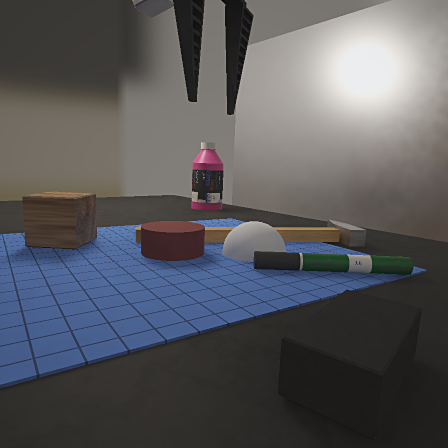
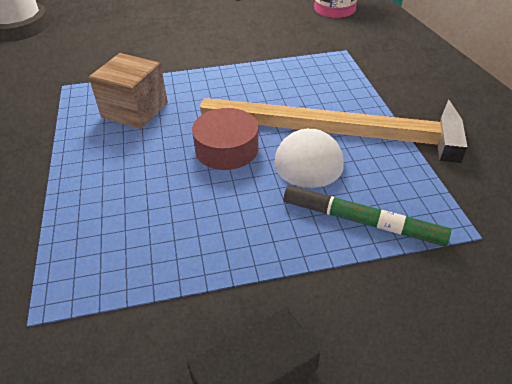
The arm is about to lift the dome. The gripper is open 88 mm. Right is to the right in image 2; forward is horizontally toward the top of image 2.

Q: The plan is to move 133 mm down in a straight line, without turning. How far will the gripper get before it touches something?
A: About 126 mm
